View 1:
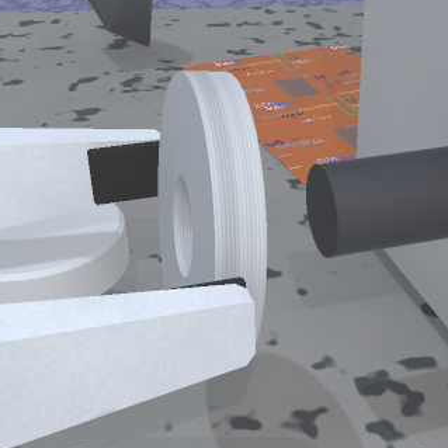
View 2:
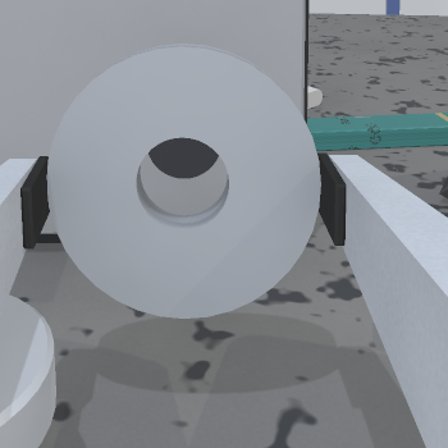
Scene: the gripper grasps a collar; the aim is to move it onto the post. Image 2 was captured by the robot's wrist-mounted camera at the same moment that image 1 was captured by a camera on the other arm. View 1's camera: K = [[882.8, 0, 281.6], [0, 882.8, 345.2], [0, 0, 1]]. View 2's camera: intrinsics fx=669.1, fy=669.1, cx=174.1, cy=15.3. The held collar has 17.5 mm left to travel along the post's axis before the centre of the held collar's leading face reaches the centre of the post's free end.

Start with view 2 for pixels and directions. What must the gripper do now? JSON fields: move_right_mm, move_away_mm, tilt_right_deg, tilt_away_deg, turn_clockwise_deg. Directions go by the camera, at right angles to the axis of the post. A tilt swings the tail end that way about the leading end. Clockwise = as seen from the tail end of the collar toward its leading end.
{"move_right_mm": 0.2, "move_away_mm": 0.0, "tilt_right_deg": 2, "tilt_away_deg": 6, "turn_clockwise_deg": 0}
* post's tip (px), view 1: (321, 211)
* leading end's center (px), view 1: (227, 225)
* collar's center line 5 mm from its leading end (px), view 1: (199, 226)
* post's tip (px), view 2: (184, 143)
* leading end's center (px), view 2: (183, 172)
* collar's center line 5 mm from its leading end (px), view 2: (183, 179)
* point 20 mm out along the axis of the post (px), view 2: (184, 177)
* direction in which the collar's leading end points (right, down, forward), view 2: [0.04, -0.04, 1.00]
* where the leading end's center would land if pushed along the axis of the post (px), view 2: (183, 143)
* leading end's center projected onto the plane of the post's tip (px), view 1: (320, 211)
